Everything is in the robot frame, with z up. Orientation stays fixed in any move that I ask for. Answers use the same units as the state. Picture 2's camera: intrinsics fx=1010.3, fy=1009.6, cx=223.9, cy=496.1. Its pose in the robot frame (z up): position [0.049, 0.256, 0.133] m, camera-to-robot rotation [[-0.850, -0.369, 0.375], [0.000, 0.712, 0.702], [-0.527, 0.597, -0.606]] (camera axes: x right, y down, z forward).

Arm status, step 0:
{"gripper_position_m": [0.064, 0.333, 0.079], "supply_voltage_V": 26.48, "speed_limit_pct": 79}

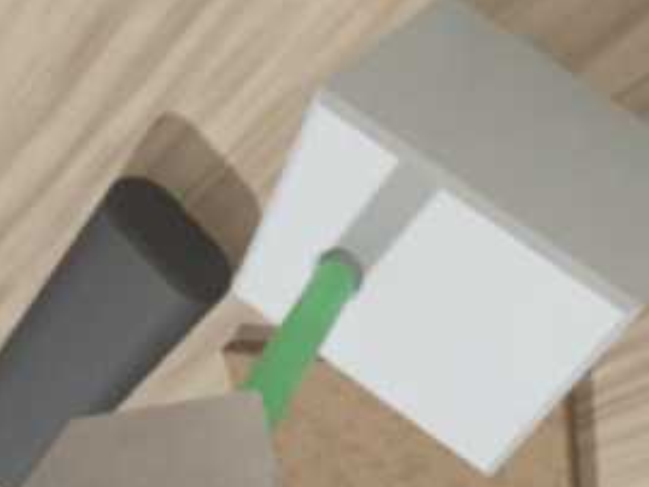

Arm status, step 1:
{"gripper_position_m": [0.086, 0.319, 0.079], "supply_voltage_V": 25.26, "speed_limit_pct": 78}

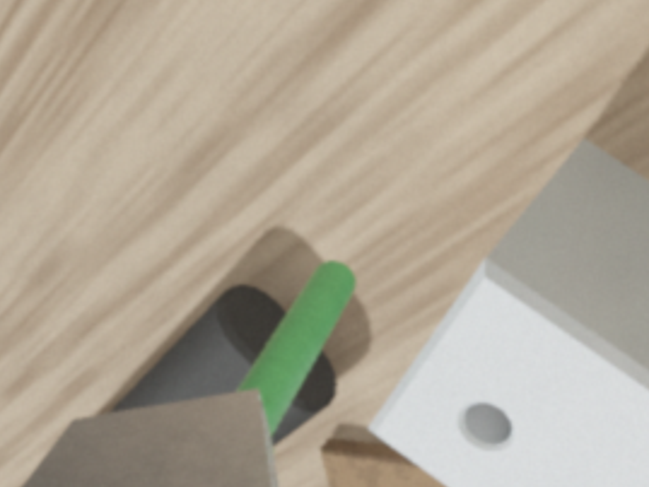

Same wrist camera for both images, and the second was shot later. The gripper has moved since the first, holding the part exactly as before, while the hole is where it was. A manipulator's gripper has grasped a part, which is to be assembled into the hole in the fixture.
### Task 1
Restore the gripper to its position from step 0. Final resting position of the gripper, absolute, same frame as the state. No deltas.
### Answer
[0.064, 0.333, 0.079]
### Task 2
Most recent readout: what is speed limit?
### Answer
78%
